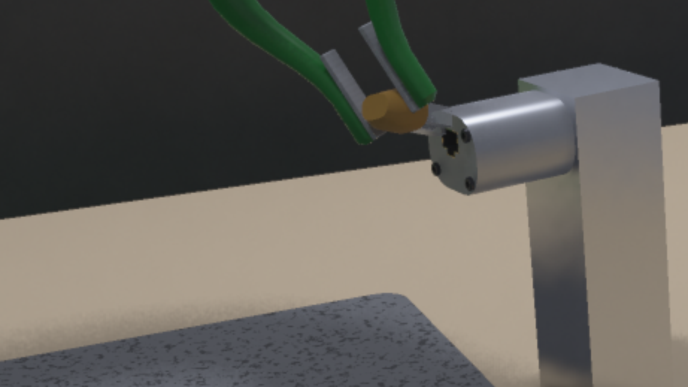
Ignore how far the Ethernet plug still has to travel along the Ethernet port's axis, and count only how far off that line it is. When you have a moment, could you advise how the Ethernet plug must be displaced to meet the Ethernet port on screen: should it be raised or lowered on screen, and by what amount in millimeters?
Lowered, 7.4 mm

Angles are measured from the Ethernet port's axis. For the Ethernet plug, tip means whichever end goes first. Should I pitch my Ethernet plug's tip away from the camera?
No.

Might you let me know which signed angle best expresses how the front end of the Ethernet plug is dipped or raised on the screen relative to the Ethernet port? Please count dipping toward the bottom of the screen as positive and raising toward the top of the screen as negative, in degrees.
+15°

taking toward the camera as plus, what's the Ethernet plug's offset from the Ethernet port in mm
+6.9 mm

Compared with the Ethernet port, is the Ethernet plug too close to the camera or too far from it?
Too close

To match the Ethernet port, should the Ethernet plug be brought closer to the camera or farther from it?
Farther

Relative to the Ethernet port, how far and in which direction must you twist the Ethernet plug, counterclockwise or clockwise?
Twist it 20° clockwise.
